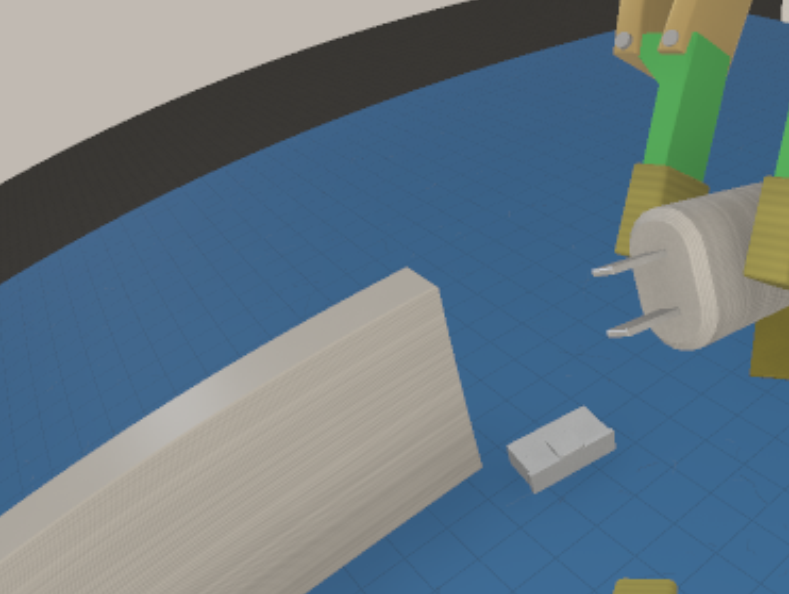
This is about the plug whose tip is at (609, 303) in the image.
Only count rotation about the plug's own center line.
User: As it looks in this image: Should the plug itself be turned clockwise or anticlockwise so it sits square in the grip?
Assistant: clockwise
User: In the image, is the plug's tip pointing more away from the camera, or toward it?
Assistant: toward
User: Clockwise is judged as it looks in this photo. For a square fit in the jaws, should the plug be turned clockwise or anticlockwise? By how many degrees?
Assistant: clockwise, 15.2°
